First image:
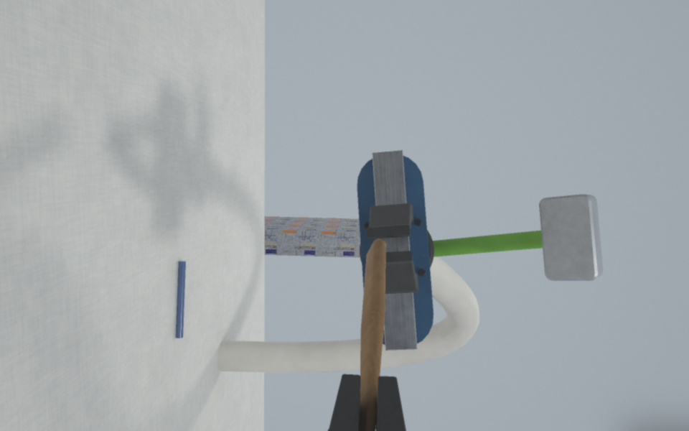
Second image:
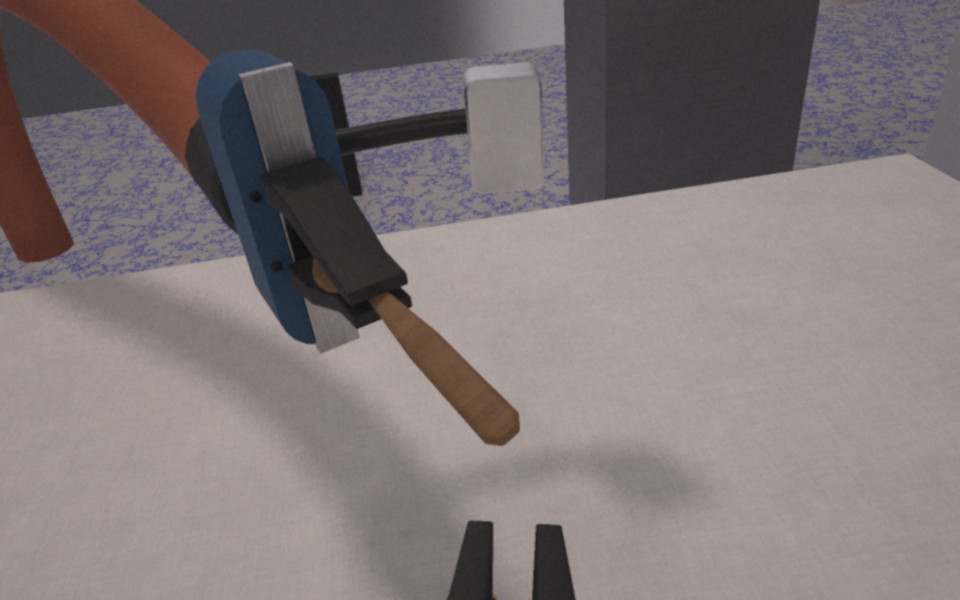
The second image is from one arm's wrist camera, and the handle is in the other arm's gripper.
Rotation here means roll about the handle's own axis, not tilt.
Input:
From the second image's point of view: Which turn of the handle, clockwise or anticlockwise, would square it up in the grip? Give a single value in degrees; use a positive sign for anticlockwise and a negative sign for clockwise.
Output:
-22
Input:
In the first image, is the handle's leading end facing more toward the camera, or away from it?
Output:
away
